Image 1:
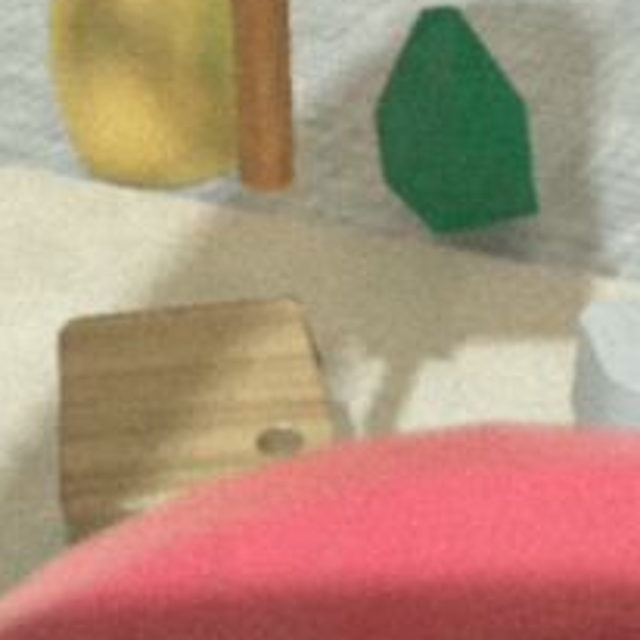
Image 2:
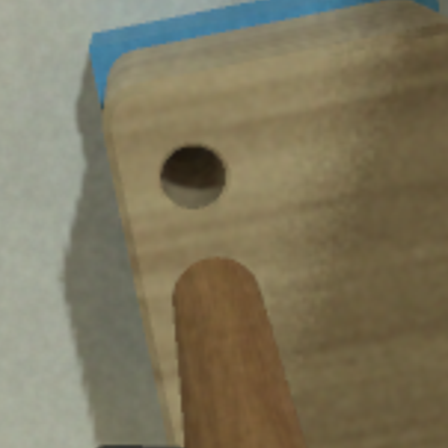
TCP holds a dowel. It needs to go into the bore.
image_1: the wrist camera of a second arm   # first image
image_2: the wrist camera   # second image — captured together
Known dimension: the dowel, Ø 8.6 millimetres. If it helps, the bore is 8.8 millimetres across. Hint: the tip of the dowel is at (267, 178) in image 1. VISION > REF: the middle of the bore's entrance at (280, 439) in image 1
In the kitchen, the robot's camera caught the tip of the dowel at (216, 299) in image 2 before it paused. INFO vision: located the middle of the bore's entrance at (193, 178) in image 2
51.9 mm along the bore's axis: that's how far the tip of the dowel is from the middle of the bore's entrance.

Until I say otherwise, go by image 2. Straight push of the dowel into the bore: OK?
Yes. It's lined up and straight, so push it straight in.
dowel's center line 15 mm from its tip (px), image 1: (263, 87)
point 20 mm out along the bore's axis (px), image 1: (275, 347)
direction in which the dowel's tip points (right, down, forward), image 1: [0.03, 0.77, 0.63]
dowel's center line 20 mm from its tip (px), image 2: (231, 375)
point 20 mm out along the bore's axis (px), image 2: (200, 215)
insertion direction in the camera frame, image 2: [0.03, -0.26, 0.97]
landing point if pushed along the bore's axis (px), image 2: (193, 178)
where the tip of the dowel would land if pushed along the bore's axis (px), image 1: (280, 439)
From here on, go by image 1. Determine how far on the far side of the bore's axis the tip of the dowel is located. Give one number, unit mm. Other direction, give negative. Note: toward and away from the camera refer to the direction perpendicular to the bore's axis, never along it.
0.0
